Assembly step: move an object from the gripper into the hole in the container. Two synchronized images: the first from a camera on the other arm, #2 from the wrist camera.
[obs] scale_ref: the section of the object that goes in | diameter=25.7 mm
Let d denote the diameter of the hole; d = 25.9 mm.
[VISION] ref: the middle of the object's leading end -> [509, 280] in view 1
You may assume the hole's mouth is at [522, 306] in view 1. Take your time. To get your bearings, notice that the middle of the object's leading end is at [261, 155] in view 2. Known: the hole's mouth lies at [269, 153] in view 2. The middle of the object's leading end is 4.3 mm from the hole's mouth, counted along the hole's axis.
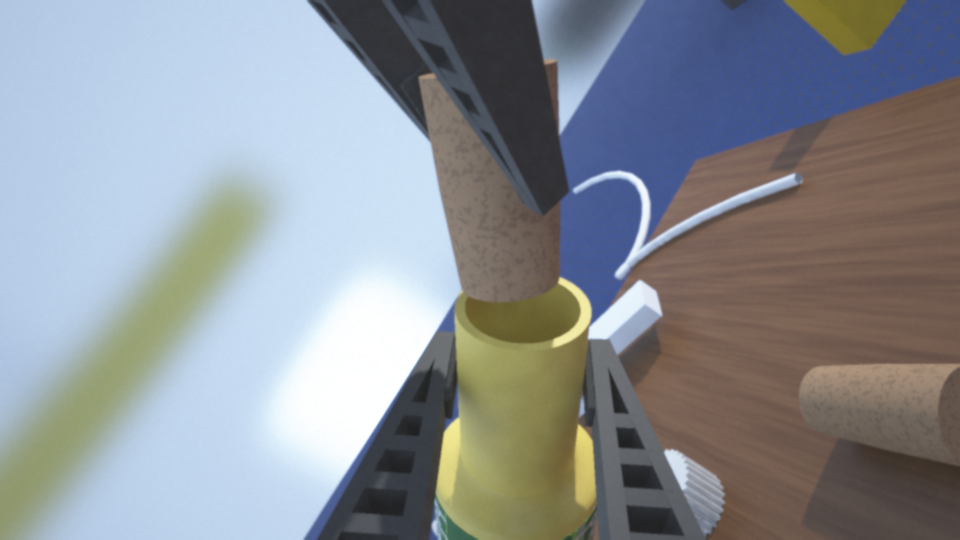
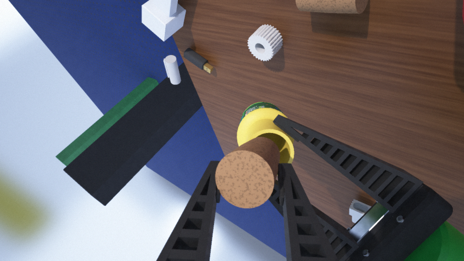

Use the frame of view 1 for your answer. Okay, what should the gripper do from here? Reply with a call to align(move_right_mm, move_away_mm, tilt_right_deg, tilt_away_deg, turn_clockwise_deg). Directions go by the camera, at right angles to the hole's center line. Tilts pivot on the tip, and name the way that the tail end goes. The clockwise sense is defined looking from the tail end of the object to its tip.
align(3.0, -3.9, 7, -10, 0)
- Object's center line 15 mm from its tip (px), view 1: [503, 216]
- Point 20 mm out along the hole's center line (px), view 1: [525, 227]
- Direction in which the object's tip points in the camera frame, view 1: [0.12, 0.92, 0.38]
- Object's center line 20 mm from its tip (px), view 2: [255, 164]
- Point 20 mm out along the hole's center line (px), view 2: [271, 162]
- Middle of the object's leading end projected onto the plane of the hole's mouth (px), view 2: [261, 153]
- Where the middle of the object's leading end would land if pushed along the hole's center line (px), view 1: [509, 295]
